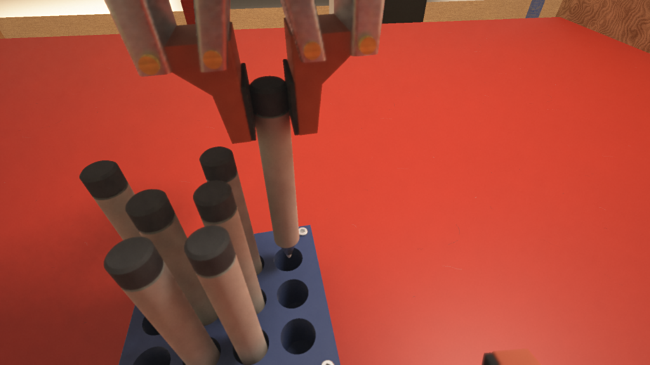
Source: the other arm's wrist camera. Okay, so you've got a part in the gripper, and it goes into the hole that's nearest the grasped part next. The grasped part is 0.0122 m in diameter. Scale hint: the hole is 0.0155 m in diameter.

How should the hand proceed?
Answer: It's lined up and straight, so guide it straight in.
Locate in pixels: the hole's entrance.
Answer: (288, 258)
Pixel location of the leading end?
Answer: (289, 257)
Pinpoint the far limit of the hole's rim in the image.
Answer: (286, 247)
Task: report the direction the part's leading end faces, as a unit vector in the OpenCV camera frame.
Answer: [0.00, 0.74, 0.67]
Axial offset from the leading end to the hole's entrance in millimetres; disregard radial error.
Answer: 2.8 mm
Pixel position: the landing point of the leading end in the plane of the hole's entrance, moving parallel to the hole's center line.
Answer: (289, 260)
